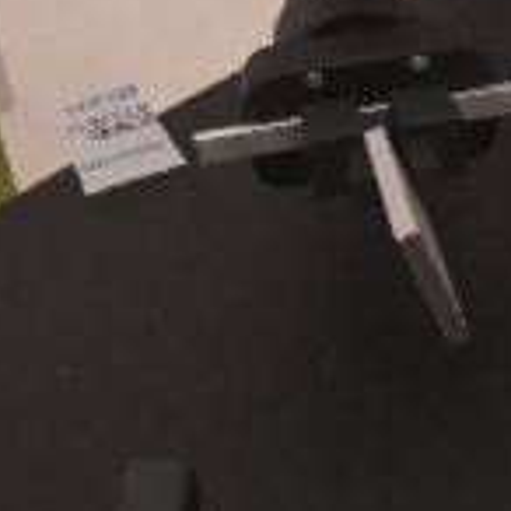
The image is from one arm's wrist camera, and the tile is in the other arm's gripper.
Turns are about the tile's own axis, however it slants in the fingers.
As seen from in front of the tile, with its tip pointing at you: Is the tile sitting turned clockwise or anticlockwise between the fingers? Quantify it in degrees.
17 deg anticlockwise

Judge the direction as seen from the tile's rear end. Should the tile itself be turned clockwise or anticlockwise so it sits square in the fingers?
anticlockwise
